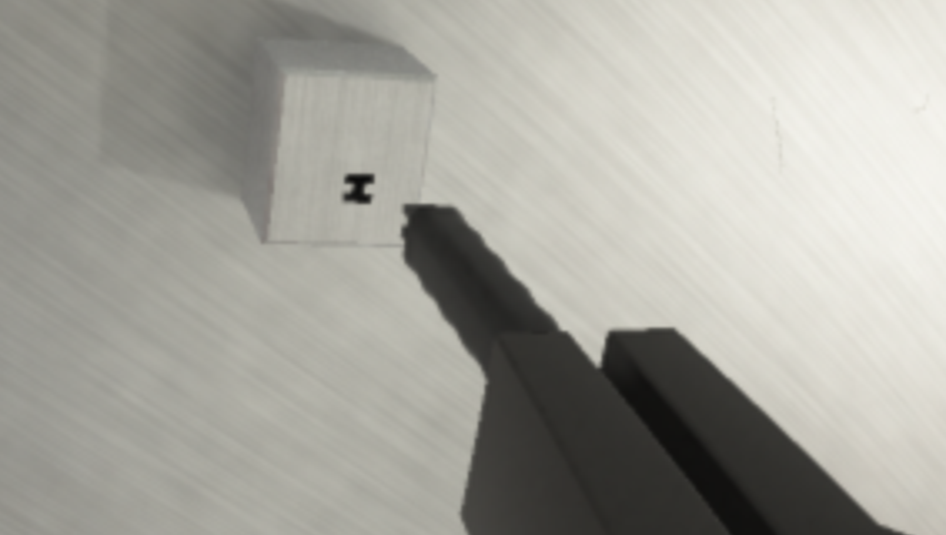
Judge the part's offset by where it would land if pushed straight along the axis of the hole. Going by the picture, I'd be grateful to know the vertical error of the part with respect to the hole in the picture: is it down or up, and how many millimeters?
Up, 6.4 mm
